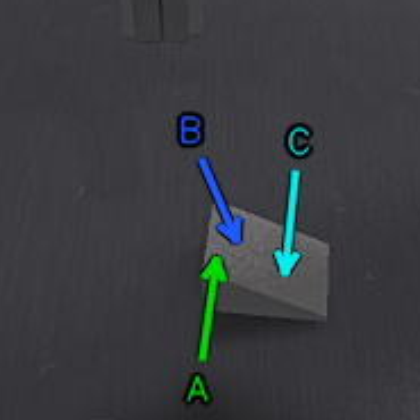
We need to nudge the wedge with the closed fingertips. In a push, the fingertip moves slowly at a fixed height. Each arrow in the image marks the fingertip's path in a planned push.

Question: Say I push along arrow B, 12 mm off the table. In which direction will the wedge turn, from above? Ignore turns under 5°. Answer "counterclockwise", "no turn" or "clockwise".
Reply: counterclockwise
